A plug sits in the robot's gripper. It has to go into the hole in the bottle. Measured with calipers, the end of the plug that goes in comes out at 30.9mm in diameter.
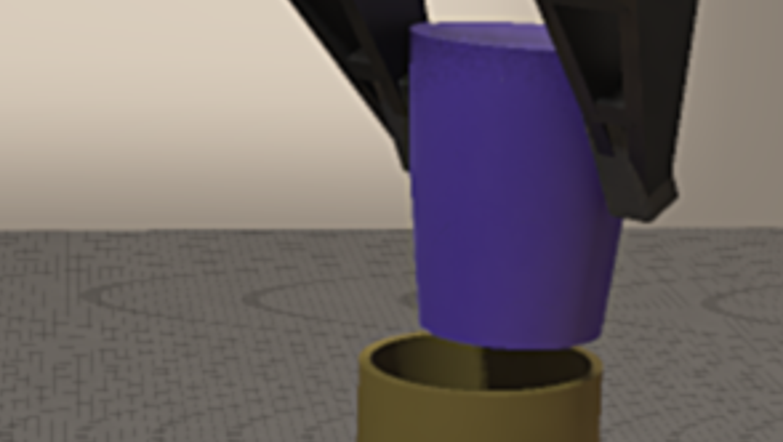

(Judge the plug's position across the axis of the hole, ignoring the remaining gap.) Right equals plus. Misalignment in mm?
4 mm
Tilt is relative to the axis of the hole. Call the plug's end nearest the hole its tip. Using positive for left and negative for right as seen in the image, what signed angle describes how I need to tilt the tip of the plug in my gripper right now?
-1.5°
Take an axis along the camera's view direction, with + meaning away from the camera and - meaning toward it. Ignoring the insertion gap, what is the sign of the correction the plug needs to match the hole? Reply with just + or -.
+
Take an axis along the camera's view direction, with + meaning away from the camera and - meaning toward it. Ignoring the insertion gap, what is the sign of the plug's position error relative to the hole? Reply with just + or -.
-
